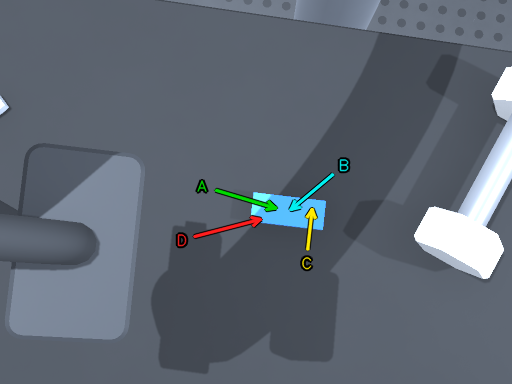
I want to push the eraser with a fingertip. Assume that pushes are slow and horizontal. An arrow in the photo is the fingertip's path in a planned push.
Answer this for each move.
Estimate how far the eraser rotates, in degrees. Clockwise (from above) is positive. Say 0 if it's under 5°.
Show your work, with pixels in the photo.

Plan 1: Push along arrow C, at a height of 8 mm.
Center of mass: [287, 211]
Path: [307, 249] to [312, 209]
Looking along the push, its line passes 20 mm right of the center of mass.
Pushing on the right turns it counterclockwise.
Answer: -31
